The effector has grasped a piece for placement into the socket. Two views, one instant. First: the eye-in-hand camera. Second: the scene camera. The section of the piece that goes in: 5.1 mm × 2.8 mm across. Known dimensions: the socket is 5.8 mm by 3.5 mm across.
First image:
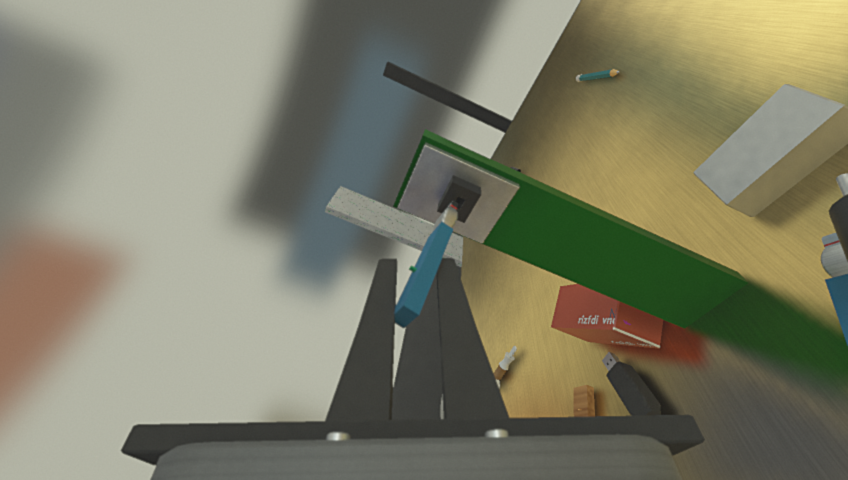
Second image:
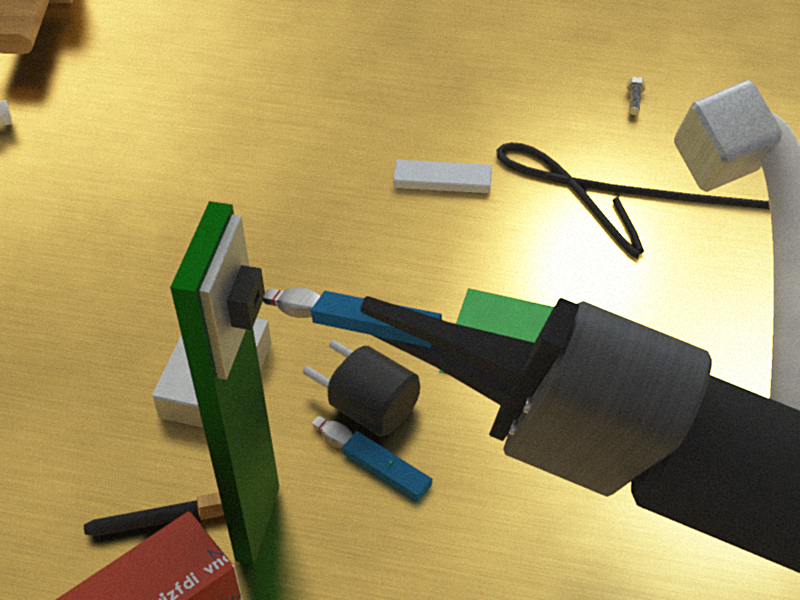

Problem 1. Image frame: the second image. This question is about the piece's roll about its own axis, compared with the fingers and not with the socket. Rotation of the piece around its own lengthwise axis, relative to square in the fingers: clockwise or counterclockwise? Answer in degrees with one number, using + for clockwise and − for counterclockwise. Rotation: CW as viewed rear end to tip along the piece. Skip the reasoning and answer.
29

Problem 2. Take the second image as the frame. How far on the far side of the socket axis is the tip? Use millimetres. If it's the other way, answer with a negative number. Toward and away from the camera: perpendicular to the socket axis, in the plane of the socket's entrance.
-2

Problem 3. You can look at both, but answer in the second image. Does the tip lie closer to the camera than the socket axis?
Yes

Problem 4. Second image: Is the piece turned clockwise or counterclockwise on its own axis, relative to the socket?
Clockwise

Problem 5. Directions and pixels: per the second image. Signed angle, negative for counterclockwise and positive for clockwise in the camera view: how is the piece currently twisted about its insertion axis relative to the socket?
8°

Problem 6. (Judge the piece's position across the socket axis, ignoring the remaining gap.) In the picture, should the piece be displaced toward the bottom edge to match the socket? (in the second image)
Yes

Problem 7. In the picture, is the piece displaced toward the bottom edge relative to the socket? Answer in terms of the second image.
No

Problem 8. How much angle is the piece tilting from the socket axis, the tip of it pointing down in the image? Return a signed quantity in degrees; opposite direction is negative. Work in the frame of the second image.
-2

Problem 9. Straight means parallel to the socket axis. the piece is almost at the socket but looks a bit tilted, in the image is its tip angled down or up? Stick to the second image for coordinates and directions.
its tip is angled up.

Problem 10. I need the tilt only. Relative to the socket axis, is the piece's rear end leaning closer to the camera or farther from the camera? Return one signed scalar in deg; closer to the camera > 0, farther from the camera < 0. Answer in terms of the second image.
12

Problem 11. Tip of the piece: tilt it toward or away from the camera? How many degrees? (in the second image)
Toward, 12°
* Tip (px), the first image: (453, 204)
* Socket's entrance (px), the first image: (458, 203)
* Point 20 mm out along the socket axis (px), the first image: (456, 228)
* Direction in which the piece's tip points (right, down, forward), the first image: [0.30, -0.63, 0.72]
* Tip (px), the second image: (265, 295)
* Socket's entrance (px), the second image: (256, 299)
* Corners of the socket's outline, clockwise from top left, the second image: (258, 289), (259, 296), (254, 309), (253, 302)
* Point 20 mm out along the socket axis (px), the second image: (314, 308)
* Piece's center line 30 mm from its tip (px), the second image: (346, 312)
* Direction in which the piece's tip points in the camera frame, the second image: [-0.92, -0.18, 0.35]
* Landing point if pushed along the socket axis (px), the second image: (255, 294)
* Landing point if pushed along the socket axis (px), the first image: (453, 201)

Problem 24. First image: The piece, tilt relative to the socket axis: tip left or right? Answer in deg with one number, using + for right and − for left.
11

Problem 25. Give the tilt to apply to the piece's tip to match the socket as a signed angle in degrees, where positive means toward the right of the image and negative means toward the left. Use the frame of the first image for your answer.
-11°
